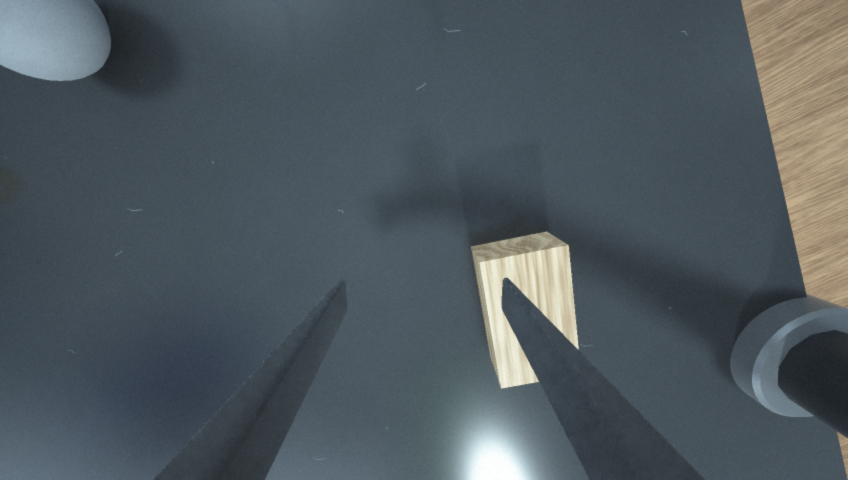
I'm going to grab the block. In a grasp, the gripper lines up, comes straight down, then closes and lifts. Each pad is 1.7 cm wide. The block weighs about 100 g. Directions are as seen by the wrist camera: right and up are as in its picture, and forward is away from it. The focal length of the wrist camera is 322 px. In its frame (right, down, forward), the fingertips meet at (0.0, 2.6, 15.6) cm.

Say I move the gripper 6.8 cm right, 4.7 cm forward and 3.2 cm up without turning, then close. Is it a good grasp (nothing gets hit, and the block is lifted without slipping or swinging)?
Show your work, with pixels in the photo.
Open fingertips: (472, 231) and (592, 230)
Their height above the table: 2.0 cm
Way in: clear.
The fingers overlap it by 1.4 cm from their tips.
They meet a corner or a slope.
That's too steep for friction to hold.
Answer: No.
